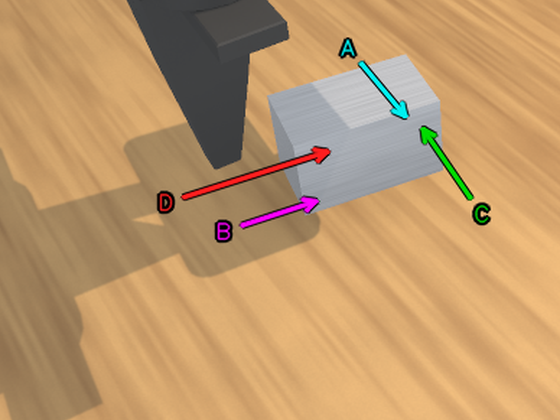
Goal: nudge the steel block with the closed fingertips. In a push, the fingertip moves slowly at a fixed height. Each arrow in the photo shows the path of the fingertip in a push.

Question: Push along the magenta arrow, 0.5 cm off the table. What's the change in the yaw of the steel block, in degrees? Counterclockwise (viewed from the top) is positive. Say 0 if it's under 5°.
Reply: 10
